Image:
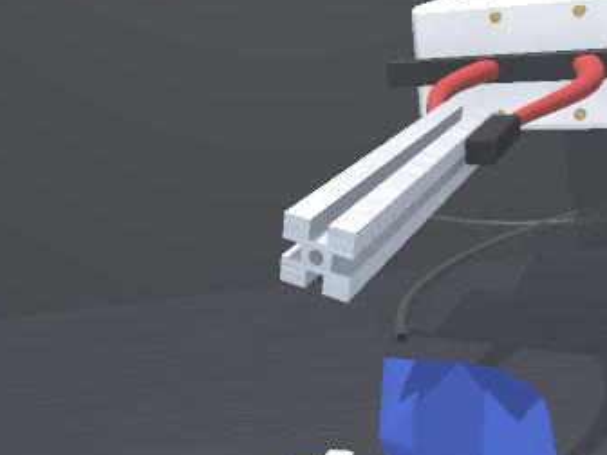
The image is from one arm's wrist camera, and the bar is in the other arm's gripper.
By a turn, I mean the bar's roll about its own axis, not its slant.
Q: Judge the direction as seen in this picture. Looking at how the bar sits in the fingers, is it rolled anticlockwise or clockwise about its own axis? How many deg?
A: clockwise, 14 degrees
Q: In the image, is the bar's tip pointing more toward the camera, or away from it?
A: toward
